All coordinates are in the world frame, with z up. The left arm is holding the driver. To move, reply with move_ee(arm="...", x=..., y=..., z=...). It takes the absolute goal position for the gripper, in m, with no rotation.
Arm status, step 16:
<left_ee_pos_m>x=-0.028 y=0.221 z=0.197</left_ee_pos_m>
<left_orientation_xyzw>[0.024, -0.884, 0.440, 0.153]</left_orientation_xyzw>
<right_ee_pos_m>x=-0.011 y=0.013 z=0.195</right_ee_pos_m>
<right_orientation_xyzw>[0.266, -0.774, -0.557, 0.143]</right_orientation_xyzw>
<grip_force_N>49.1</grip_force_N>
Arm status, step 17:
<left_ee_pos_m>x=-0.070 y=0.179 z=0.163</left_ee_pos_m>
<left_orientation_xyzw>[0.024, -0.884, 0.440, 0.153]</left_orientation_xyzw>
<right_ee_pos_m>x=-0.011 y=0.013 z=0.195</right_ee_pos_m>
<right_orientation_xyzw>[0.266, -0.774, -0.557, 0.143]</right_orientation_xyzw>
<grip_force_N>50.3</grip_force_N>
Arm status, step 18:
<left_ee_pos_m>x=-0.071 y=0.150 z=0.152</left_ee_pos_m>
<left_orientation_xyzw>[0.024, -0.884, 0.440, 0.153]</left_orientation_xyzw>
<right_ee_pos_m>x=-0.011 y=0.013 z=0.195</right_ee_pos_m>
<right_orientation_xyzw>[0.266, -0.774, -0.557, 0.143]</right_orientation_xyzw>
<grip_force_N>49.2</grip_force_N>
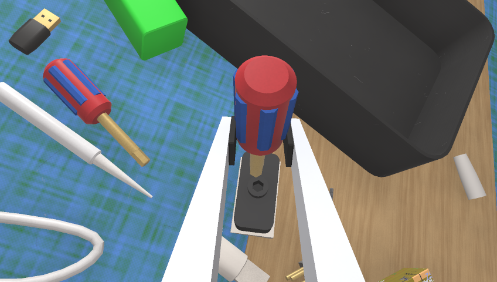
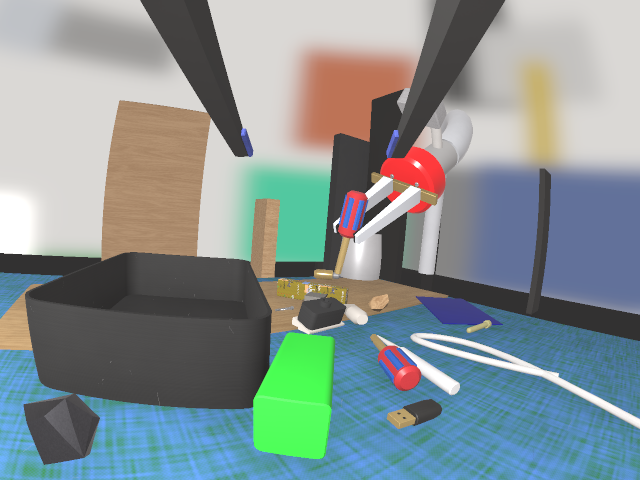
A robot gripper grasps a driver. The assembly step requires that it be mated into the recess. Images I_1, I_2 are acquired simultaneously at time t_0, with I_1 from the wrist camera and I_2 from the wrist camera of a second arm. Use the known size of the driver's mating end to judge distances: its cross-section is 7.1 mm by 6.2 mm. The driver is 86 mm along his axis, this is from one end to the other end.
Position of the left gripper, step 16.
x=-0.028 y=0.221 z=0.197
